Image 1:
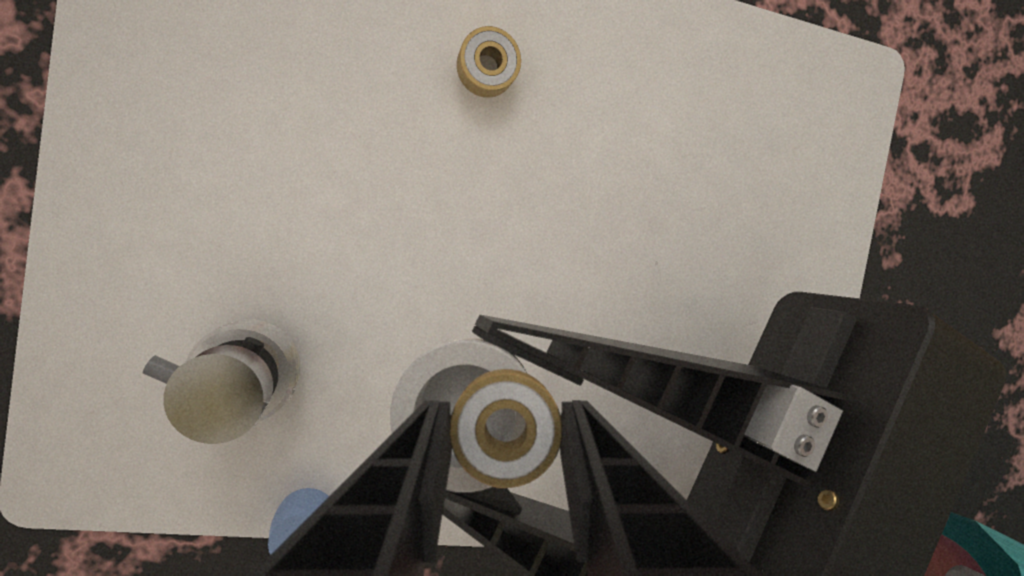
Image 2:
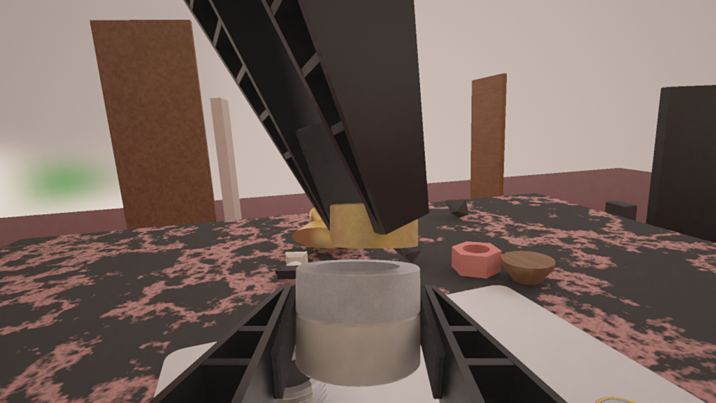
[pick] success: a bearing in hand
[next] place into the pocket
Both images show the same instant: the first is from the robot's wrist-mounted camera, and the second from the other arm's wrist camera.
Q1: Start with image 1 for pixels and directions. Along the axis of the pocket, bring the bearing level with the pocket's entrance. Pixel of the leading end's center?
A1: [506, 416]
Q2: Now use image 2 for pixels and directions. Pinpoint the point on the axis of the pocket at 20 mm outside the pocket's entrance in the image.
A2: [358, 188]
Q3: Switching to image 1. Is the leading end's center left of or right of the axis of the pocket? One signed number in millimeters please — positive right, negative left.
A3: 8.7
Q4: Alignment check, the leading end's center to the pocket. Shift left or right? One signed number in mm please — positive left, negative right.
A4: 8.7
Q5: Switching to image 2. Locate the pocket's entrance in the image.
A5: [358, 265]
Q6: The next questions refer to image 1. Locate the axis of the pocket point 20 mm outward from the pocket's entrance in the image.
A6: [455, 434]
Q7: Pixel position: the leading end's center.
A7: [506, 421]
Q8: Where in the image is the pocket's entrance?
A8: [464, 416]
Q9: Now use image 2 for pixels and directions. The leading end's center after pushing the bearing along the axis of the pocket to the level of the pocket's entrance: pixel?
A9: [373, 269]
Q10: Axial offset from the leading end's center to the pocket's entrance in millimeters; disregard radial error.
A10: 5.8 mm
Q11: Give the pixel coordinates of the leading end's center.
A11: [373, 245]
